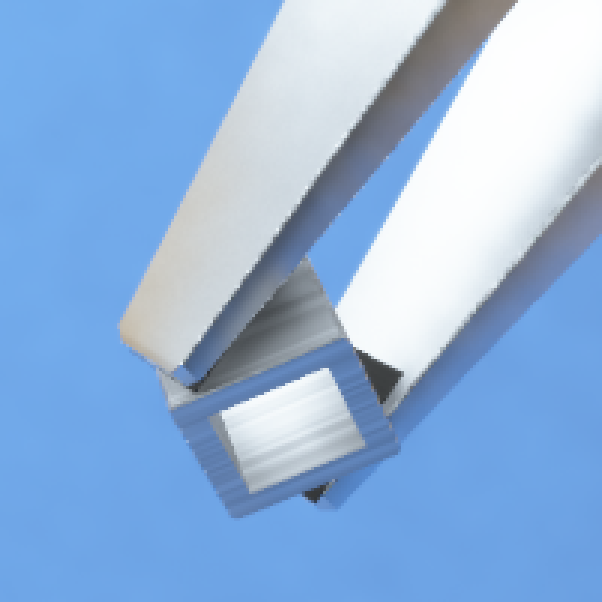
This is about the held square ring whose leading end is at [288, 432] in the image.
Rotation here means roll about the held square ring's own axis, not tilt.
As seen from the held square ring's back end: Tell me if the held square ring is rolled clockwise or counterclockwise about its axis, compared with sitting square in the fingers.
counterclockwise
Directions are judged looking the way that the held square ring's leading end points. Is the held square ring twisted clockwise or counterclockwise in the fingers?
counterclockwise
